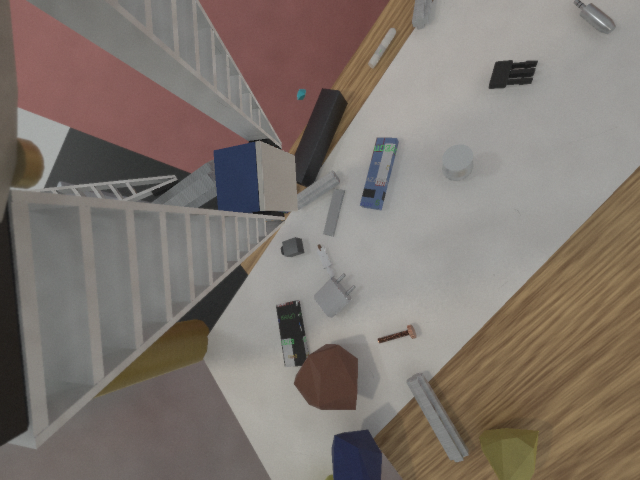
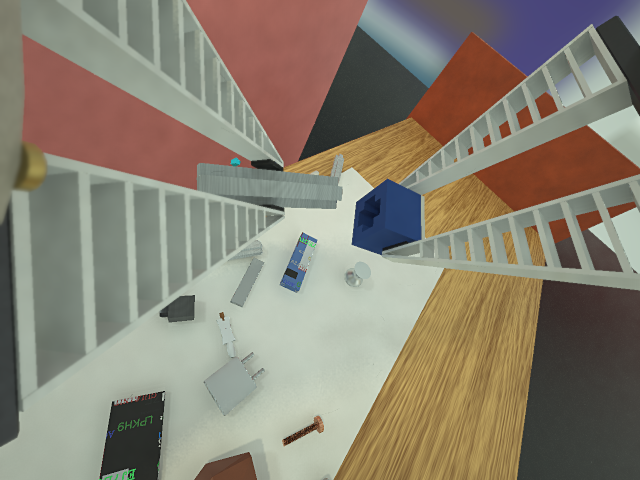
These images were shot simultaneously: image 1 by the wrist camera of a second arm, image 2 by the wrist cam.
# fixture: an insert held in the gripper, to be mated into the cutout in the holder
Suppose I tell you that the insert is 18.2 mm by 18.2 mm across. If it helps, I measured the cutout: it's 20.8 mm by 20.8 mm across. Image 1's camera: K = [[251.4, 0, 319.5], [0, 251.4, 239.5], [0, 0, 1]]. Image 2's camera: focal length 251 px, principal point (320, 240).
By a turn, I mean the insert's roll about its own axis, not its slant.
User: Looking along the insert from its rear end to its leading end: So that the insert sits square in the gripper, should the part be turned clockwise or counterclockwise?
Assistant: counterclockwise

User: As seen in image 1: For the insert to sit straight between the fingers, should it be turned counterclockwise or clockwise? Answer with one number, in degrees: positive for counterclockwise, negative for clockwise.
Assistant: -11

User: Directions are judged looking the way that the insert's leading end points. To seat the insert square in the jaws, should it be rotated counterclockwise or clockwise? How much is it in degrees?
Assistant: counterclockwise, 11°

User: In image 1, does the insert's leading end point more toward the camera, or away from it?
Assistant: toward
